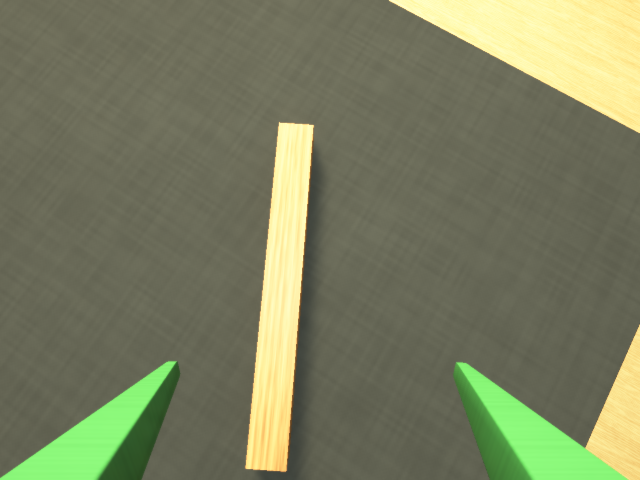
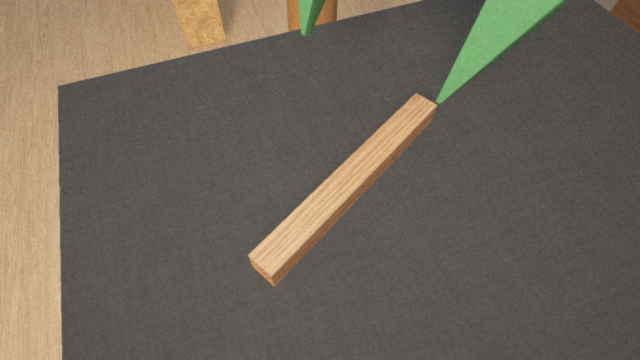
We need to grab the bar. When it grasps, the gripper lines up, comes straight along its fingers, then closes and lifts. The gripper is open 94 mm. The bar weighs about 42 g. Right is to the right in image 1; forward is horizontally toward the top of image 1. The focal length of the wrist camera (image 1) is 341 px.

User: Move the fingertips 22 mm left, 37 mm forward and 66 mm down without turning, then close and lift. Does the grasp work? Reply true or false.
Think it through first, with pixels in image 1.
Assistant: Open fingertips: (191, 273) and (362, 274)
Their height above the table: 12 mm
Way in: clear.
The fingers overlap it by 12 mm from their tips.
Width at the pads: 20 mm
Once gripped, the pads press on it head-on.
Weight: about 42 g
Center of mass: (284, 283)
The pads can hold that.
Answer: true
